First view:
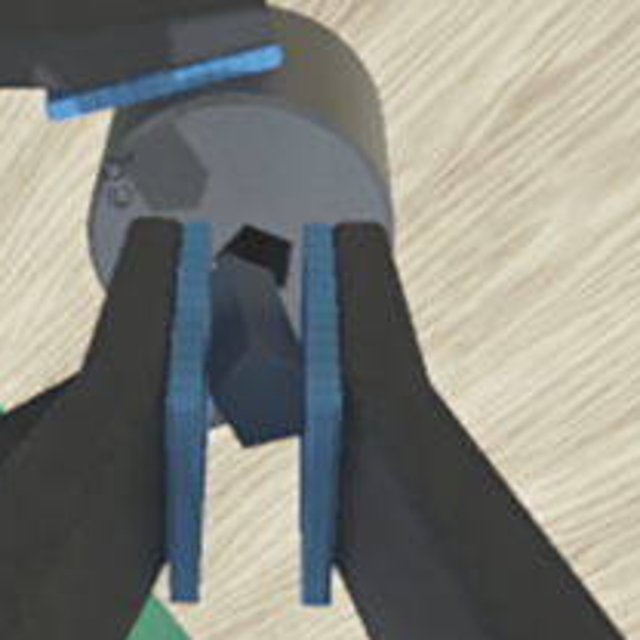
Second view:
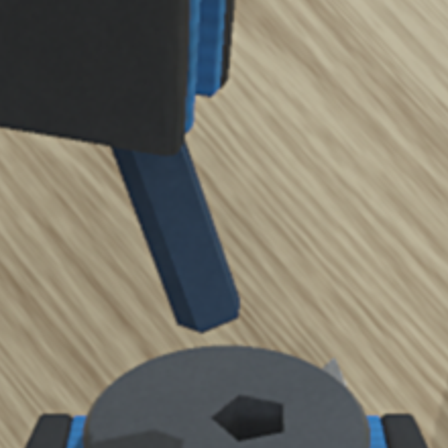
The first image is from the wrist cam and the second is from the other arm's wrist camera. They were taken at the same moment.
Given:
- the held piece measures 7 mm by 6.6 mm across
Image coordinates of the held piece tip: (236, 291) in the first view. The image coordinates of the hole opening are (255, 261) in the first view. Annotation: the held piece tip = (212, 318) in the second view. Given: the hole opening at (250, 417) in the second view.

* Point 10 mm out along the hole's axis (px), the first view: (252, 312)
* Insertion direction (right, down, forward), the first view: [0.02, -0.43, 0.90]
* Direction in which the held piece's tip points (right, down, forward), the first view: [-0.06, -0.11, 0.99]
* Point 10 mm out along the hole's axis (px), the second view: (252, 339)
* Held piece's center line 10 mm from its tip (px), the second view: (180, 227)
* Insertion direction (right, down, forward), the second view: [0.00, 0.80, 0.60]
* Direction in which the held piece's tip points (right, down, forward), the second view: [0.31, 0.84, 0.45]
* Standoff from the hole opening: 13 mm
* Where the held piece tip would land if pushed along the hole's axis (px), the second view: (213, 419)
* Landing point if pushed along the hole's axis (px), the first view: (241, 227)
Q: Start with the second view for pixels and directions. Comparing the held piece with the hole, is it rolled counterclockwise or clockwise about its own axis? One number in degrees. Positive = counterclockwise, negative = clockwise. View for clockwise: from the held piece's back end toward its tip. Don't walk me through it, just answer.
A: 0
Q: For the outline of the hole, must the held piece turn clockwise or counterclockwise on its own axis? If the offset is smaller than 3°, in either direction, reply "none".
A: none
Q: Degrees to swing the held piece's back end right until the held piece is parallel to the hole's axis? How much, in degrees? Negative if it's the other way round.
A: 18
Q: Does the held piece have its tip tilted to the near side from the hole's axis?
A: Yes
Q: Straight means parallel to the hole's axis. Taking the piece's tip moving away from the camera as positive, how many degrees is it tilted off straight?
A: -9°
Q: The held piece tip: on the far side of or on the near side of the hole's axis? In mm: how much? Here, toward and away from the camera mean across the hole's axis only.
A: 0 mm
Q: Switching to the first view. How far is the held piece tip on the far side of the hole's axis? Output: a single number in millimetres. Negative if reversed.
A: -4
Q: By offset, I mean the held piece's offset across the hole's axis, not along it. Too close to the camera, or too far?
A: Too close.
